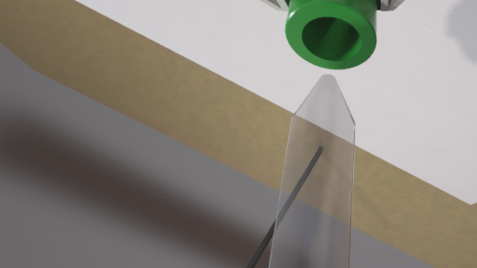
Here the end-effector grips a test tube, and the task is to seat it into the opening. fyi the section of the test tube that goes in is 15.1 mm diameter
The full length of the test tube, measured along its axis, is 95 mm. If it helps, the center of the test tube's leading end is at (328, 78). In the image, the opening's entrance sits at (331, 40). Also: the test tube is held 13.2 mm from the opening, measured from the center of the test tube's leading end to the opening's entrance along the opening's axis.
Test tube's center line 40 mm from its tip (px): (313, 239)
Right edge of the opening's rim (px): (360, 45)
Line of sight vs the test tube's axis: 52 degrees
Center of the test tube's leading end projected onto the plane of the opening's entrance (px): (331, 40)
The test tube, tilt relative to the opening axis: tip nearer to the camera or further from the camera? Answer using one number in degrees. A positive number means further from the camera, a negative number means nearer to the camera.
0
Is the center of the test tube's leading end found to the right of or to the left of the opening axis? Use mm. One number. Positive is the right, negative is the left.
0
